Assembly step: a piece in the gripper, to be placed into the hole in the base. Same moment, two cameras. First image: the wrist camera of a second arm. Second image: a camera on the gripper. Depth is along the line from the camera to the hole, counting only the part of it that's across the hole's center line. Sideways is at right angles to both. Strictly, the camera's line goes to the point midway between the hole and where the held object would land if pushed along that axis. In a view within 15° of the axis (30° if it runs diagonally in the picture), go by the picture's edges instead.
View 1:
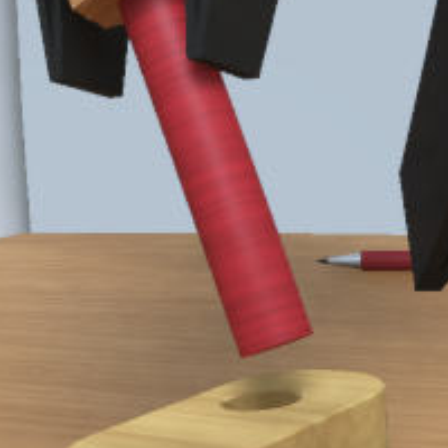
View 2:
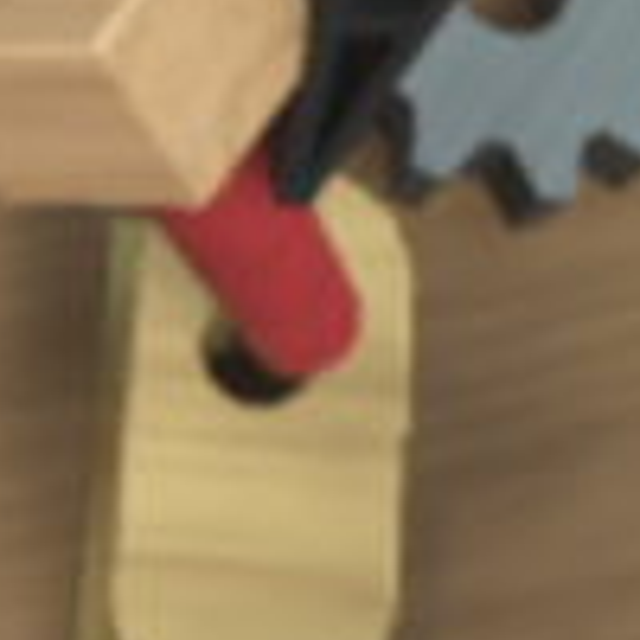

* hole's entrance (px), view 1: (261, 399)
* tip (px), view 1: (277, 346)
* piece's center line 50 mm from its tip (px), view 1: (160, 17)
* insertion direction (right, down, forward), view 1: [0.12, 0.97, 0.21]
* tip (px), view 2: (302, 317)
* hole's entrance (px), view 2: (259, 346)
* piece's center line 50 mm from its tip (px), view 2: (147, 72)
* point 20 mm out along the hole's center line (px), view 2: (288, 289)
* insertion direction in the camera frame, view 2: [-0.01, 0.24, 0.97]
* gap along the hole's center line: 7.6 mm
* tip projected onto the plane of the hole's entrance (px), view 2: (291, 338)
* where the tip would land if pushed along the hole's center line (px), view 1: (282, 399)
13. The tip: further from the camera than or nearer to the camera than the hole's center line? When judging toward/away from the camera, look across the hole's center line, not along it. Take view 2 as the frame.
further
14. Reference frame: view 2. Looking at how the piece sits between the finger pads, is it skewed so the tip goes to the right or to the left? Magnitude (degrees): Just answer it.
right, 18°
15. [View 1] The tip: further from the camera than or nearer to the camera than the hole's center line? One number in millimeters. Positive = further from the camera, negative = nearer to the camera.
-1.0
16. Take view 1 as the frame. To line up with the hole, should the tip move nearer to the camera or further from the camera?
further
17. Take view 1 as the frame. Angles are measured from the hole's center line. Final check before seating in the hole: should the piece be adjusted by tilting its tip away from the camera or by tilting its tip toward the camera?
It should be adjusted by tilting its tip 14° away from the camera.
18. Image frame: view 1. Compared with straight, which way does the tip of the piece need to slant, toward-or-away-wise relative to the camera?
Away from the camera
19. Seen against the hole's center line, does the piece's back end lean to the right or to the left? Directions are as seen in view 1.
left
